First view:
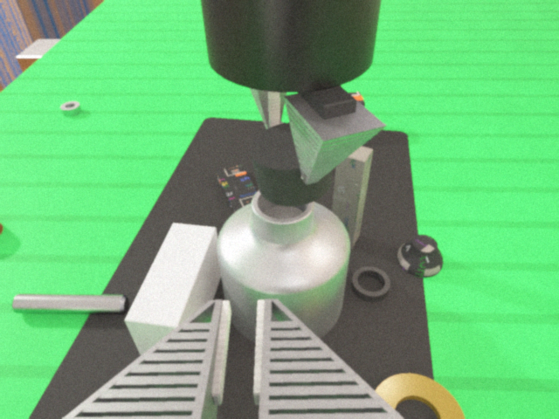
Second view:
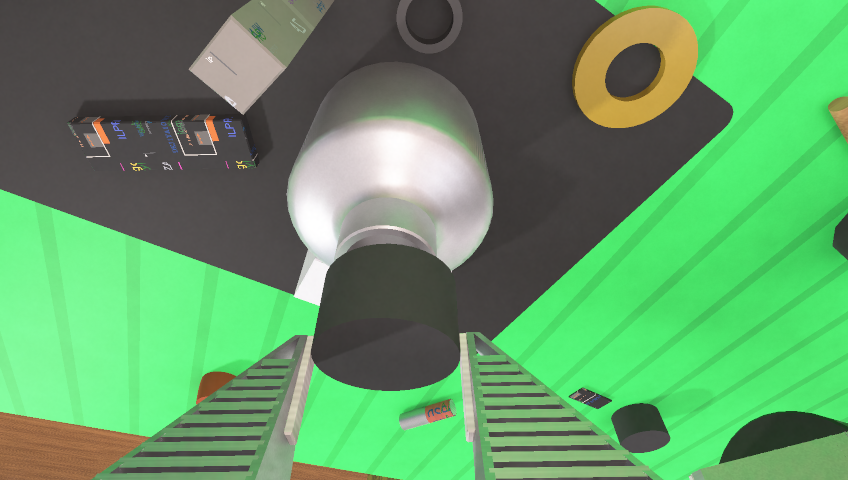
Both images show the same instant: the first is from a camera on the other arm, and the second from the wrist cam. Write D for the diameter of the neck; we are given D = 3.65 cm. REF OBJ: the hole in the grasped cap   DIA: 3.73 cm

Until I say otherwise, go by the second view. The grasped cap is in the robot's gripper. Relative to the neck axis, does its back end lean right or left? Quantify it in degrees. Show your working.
Leading end at (390, 287)
20 mm back along its center line: (387, 343)
If it were straight, that would be at (386, 338)
The difference has a component of 0.7 px right
At about 3.54 px/mm, that's 0.7 / 3.54 = 0.2 mm
Its back end leans asin(0.2 / 20) = 1° that way, so its leading end points left
=> Right, 1 degree
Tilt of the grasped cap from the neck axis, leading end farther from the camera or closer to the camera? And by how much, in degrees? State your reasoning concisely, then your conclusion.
Leading end at (390, 287)
20 mm back along its center line: (387, 343)
If it were straight, that would be at (386, 338)
The difference has a component of 5.4 px farther from the camera
At about 2.19 px/mm, that's 5.4 / 2.19 = 2.5 mm
Its back end leans asin(2.5 / 20) = 7° that way, so its leading end points closer to the camera
=> Closer, 7 degrees
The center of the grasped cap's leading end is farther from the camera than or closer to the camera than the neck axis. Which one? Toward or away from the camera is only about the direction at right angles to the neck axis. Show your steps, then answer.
The second view: leading end at (390, 287), neck at (385, 267)
The first view: leading end at (294, 181), neck at (282, 201)
Let g be the gap along the axis, d the offset away from the second view's camera, and s the offset to the right in the second view
s ≈ 2.2 mm
In the second view it looks 6.0 mm out along the axis: 0.69 g + 0.73 d - 0.01 s = 6.0
In the first view it looks 6.7 mm across the axis (right is positive): -0.97 d + 0.25 s = 6.7
Solving: g = 15.4 mm, d = -6.3 mm
=> Closer
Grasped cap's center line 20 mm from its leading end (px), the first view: (290, 152)
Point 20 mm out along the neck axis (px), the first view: (282, 174)
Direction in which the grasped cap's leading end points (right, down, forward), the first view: [0.13, 0.71, 0.69]
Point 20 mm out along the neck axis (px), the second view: (381, 310)
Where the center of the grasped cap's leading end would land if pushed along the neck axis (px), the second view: (393, 254)
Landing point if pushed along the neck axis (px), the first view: (294, 202)
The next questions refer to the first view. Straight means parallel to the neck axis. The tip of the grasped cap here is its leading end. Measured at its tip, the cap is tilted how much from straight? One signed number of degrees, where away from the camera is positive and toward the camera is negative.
+2°
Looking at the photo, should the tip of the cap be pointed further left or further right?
It should be pointed further left.
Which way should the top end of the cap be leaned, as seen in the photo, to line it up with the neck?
Right
